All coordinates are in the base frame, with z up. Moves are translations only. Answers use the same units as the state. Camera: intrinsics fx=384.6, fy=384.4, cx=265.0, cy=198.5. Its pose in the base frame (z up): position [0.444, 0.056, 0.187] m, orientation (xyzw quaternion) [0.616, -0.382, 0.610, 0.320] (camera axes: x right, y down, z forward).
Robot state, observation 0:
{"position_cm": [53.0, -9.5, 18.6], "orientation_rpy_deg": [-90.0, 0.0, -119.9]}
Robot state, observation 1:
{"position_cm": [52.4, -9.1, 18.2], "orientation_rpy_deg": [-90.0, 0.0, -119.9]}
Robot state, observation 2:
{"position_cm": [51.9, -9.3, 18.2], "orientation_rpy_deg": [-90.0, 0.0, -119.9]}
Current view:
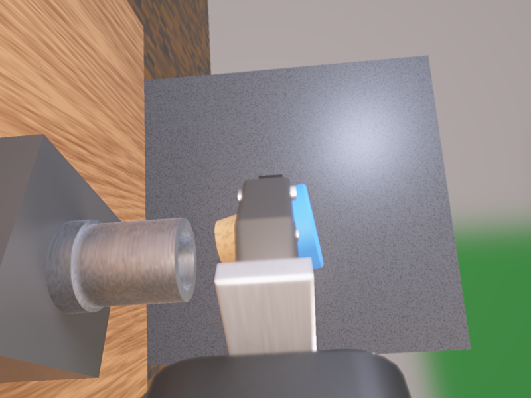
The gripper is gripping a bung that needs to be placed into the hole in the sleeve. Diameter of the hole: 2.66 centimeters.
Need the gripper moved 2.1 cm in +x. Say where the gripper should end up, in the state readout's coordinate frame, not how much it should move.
[54.0, -9.3, 18.2]

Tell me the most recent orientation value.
[-90.0, 0.0, -119.9]

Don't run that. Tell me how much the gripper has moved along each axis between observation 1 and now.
[-0.5, -0.2, 0.0]
